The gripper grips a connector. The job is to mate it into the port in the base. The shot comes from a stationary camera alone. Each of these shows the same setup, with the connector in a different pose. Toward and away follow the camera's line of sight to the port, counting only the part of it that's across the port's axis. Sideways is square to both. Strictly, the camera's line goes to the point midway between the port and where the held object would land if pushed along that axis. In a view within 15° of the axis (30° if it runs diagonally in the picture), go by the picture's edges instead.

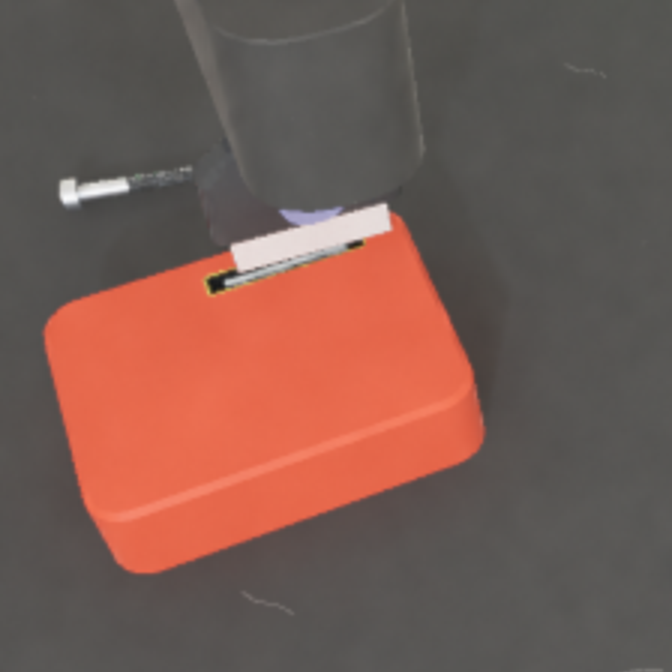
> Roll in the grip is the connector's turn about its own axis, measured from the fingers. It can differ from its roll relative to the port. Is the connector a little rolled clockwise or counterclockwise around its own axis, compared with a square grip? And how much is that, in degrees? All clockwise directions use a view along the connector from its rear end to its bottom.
0°
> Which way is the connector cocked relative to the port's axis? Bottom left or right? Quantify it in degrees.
left, 3°
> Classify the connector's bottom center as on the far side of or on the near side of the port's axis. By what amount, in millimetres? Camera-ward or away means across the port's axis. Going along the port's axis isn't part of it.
0 mm
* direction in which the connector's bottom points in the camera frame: [-0.03, 0.64, 0.77]

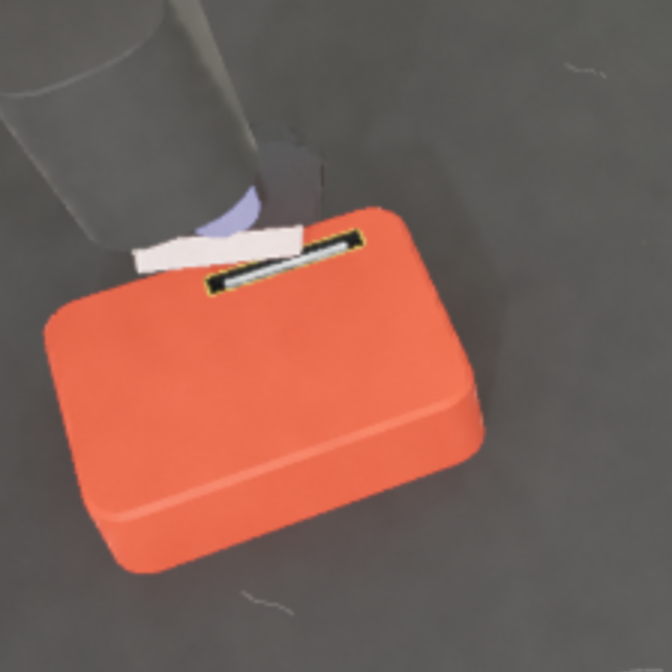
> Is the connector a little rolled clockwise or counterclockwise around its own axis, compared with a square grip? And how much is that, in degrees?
0°
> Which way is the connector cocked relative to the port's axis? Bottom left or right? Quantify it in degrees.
left, 16°
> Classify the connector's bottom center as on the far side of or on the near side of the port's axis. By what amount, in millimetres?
0 mm
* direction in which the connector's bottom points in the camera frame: [-0.24, 0.69, 0.68]

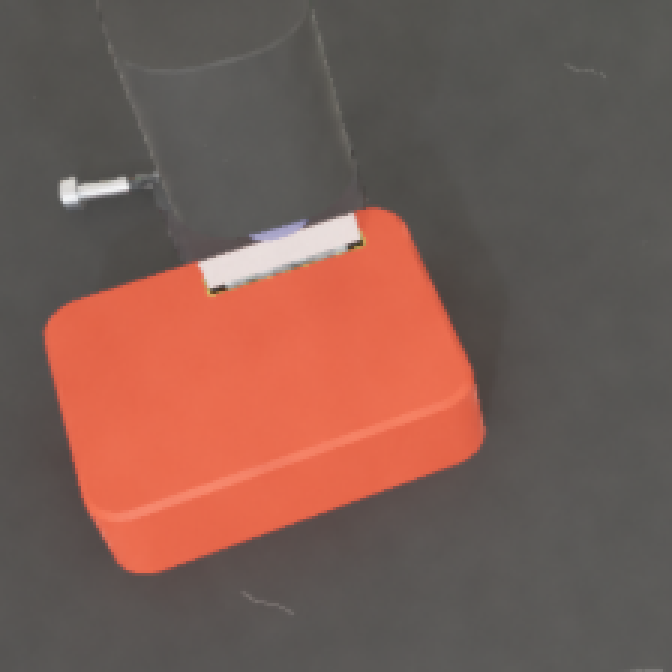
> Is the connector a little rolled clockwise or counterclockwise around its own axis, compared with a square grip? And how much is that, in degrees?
counterclockwise, 2°
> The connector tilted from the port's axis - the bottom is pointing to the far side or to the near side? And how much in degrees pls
0°
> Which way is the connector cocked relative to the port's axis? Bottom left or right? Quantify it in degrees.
0°
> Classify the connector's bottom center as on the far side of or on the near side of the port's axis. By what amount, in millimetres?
0 mm
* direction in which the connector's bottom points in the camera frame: [0.02, 0.63, 0.78]
